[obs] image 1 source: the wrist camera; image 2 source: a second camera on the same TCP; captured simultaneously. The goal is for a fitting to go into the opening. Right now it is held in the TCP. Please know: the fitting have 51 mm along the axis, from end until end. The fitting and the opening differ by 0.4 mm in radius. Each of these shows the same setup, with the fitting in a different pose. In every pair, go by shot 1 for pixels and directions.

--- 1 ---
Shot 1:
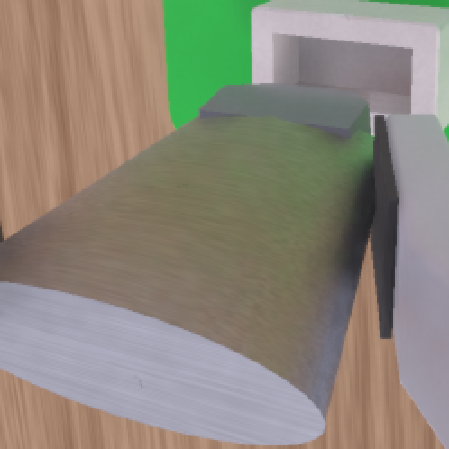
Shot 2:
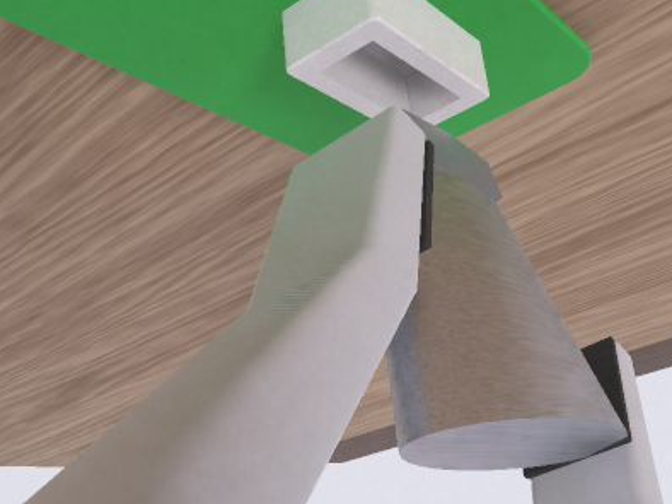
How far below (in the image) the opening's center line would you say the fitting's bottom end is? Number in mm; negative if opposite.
+1.9
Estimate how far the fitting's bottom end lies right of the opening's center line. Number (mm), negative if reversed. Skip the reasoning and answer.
-0.1
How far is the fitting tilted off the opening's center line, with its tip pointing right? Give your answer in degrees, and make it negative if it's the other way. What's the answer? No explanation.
+1.2
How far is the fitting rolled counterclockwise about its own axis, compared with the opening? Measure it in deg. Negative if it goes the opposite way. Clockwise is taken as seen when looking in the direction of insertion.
+1.8
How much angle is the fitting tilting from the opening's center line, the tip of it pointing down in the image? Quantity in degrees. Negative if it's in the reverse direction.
-11.9
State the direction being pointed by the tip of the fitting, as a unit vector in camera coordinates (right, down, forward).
[0.41, -0.44, 0.80]

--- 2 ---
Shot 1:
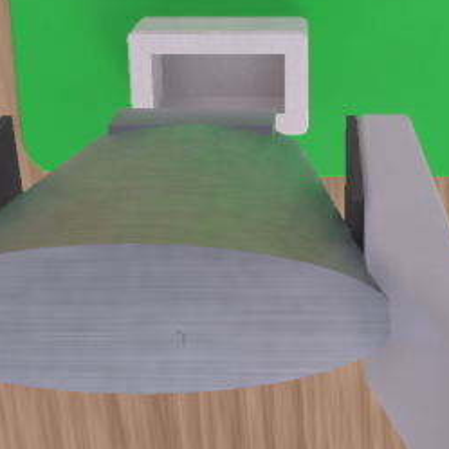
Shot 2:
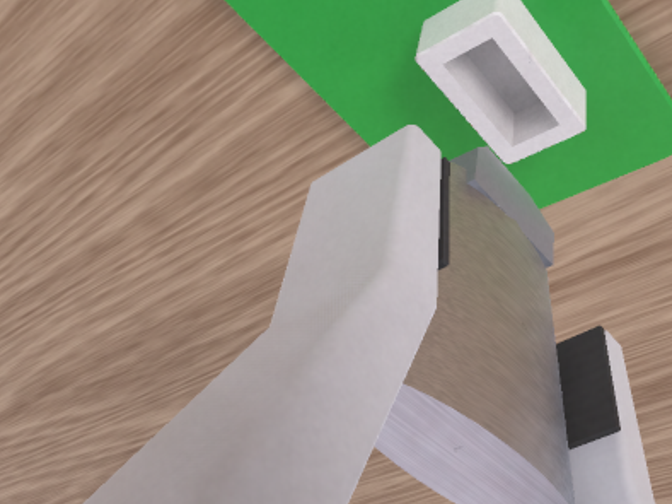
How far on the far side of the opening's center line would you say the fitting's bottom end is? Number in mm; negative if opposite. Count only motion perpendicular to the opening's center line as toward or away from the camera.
0.0
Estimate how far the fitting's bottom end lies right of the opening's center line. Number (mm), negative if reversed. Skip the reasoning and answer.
0.0
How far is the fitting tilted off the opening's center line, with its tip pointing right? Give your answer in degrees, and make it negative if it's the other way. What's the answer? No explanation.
0.0
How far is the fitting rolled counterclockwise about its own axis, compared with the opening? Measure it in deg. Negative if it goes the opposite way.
0.0
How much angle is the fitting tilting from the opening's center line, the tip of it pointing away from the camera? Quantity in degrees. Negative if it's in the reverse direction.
0.0
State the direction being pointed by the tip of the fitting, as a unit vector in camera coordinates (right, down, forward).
[0.00, -0.27, 0.96]
